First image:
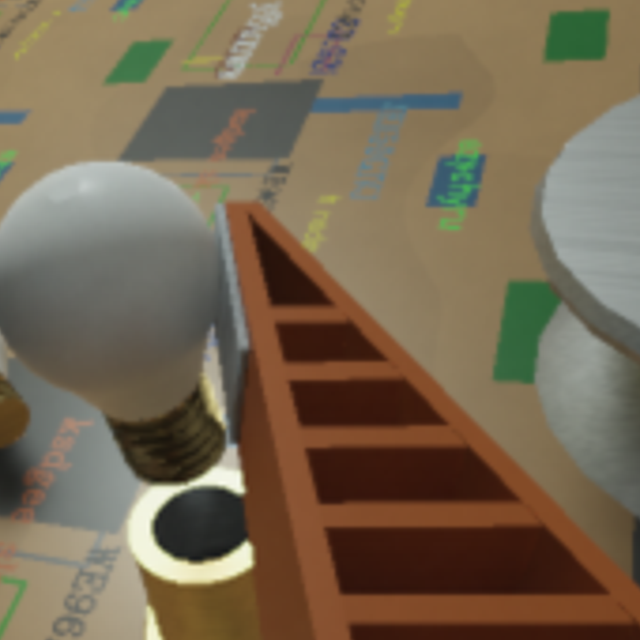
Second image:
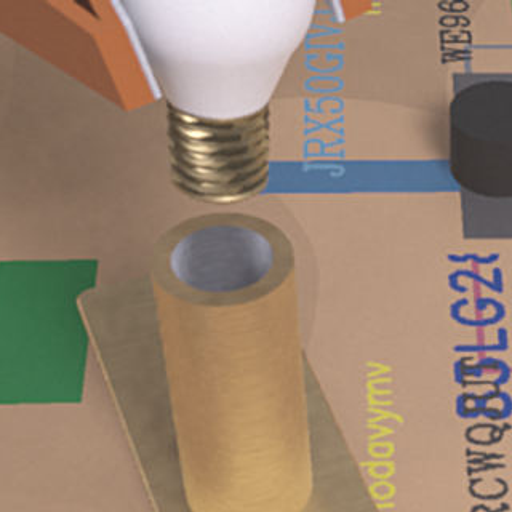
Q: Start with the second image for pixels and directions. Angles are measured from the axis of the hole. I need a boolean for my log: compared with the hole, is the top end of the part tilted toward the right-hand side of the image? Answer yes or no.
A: yes

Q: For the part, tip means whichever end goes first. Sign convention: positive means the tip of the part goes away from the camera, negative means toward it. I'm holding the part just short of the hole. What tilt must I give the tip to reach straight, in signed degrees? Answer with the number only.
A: 7

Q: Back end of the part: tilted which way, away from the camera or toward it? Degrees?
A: Away from the camera, 7°

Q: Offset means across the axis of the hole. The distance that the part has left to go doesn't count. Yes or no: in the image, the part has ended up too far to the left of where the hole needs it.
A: No
